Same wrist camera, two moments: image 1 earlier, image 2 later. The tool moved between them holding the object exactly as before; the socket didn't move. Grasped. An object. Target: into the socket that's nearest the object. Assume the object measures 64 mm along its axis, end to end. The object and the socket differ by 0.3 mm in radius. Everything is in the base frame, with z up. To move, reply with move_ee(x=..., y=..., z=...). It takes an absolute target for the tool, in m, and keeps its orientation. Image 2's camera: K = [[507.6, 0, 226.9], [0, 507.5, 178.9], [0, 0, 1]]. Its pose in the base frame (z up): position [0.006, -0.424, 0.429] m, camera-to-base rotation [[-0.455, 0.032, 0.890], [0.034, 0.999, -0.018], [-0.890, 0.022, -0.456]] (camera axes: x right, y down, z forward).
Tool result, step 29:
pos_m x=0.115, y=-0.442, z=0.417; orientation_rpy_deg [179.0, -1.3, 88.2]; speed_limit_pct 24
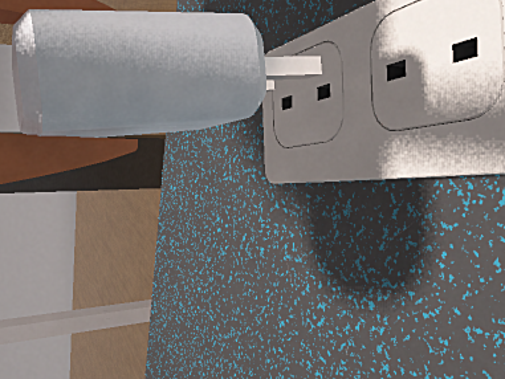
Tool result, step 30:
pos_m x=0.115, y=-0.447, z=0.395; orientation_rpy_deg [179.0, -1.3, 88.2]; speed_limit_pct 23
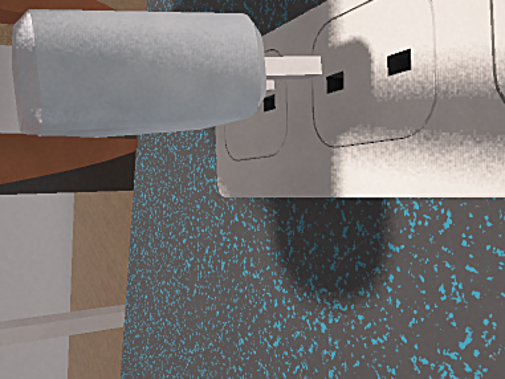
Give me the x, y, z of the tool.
x=0.115, y=-0.447, z=0.395
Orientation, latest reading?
[179.0, -1.3, 88.2]
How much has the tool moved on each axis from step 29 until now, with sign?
x=0.000, y=-0.005, z=-0.022
